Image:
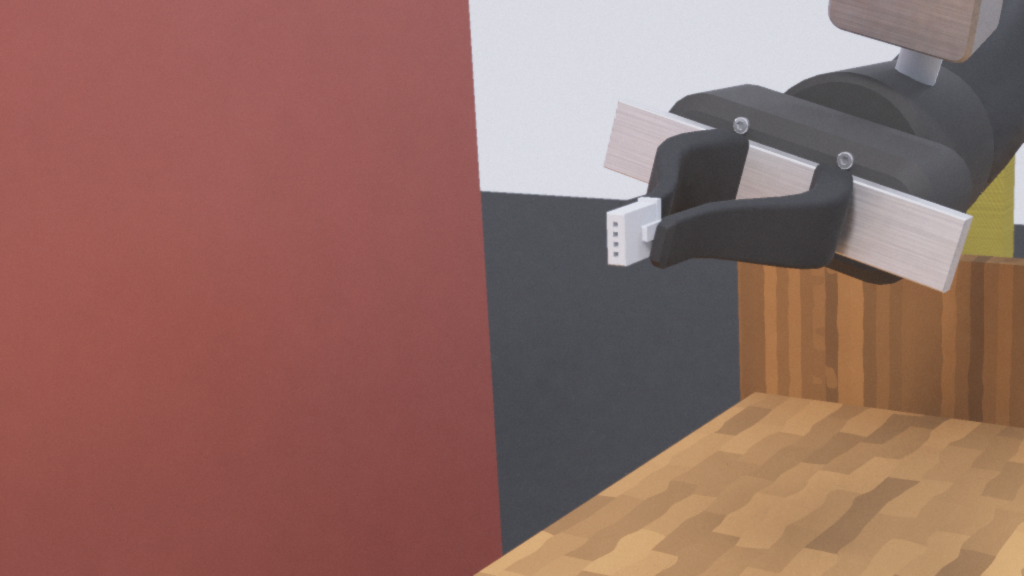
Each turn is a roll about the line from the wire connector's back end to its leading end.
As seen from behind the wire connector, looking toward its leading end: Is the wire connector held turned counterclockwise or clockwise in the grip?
clockwise
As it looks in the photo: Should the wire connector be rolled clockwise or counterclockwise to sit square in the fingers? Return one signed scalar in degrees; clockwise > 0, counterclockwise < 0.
15
